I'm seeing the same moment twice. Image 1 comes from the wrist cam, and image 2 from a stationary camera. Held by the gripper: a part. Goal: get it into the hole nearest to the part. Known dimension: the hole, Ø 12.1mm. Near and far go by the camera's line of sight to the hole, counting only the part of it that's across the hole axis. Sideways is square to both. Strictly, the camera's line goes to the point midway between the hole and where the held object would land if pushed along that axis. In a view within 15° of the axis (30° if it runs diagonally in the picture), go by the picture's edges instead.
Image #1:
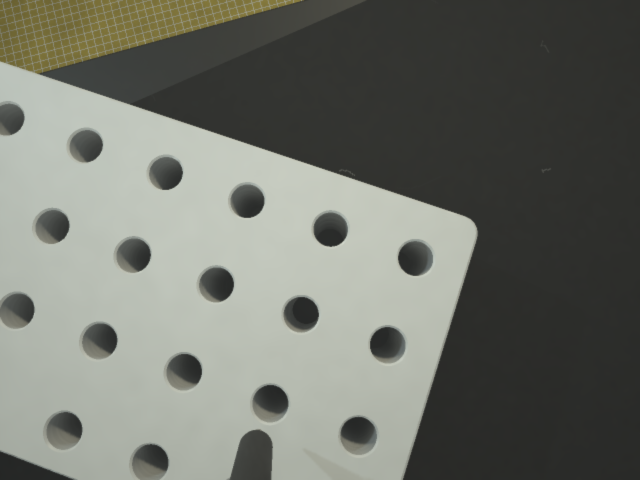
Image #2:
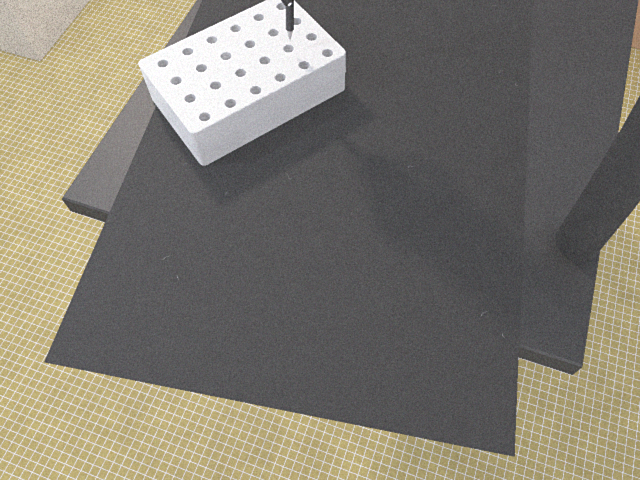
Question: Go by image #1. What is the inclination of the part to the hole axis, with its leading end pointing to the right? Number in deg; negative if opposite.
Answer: -5.2

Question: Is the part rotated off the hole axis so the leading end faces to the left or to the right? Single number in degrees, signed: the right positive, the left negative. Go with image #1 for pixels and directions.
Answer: -5.2

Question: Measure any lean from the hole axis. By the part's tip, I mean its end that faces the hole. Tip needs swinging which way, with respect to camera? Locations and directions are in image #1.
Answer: Toward the camera.

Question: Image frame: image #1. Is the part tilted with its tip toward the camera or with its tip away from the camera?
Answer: It's tilted 2.7° with its tip away from the camera.

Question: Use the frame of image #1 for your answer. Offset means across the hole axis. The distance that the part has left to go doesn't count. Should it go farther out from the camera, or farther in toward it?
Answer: Farther in toward the camera, 4.8 mm.

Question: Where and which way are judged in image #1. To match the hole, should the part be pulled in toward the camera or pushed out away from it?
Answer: Pulled in

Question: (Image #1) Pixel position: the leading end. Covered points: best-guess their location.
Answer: (258, 429)

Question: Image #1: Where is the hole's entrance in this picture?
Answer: (270, 404)

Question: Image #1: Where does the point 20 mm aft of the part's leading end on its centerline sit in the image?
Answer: (254, 452)

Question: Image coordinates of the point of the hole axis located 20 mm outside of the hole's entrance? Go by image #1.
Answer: (261, 421)

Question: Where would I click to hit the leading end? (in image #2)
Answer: (289, 41)

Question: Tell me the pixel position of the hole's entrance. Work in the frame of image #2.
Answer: (288, 48)

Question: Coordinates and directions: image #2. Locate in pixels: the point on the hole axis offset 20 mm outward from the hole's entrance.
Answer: (287, 33)

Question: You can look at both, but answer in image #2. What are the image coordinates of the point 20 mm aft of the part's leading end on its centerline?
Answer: (289, 25)

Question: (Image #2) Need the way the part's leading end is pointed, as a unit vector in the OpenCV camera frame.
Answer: [-0.04, 0.56, 0.83]

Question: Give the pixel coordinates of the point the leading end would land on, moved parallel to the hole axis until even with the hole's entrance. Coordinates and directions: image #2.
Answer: (290, 50)

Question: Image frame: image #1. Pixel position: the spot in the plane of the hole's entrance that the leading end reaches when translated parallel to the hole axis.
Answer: (264, 417)

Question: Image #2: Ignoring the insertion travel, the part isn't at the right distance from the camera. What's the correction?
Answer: Move it farther from the camera.

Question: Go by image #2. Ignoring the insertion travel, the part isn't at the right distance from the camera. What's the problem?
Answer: It's too close to the camera.
